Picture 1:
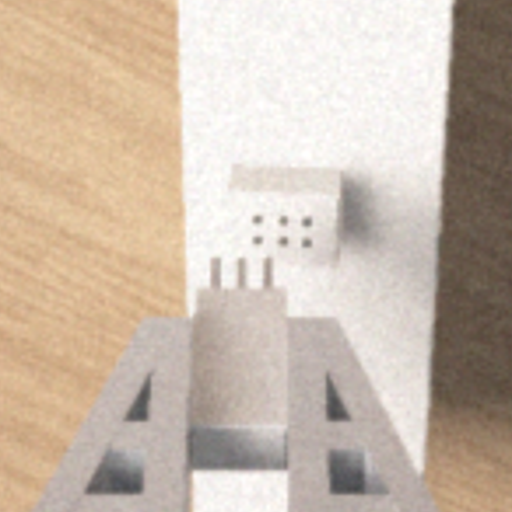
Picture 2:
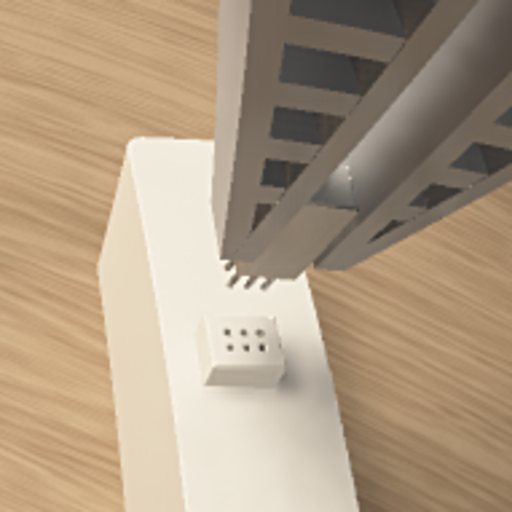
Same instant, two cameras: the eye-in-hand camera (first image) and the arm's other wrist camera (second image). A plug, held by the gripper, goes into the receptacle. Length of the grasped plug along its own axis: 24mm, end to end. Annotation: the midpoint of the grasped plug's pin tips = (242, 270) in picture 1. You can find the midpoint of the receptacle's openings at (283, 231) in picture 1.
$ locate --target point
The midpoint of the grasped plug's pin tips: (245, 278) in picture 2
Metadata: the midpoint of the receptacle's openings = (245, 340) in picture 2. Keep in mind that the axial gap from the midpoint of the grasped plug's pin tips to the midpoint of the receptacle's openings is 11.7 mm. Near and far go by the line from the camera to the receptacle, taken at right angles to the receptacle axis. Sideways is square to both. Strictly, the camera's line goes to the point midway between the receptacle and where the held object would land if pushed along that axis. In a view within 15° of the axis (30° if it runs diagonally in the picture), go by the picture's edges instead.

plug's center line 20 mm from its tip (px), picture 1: (239, 415)
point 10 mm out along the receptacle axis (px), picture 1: (275, 284)
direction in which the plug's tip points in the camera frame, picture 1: [0.00, -0.69, 0.72]
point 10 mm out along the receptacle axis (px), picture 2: (266, 301)
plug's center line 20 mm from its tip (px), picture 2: (307, 202)
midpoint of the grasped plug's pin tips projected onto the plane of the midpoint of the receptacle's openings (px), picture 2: (222, 324)
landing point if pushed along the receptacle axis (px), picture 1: (252, 208)
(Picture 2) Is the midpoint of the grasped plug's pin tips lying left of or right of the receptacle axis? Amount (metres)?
left, 0.0041 m
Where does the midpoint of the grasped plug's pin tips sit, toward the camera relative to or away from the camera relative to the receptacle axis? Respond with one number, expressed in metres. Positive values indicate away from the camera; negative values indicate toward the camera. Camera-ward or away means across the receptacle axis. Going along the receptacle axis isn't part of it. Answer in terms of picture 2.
+0.0004
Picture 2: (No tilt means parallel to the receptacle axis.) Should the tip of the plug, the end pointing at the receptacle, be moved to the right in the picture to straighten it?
Yes
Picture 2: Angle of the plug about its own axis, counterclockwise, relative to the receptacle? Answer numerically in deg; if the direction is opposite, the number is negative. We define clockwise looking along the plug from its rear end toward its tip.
0
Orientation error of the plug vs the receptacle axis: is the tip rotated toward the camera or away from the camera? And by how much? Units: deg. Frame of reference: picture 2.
away, 4°
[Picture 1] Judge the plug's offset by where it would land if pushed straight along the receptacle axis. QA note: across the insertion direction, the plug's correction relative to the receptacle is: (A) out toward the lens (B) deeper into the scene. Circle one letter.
B
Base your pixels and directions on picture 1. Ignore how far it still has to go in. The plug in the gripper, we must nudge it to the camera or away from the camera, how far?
Away from the camera, 2.2 mm.
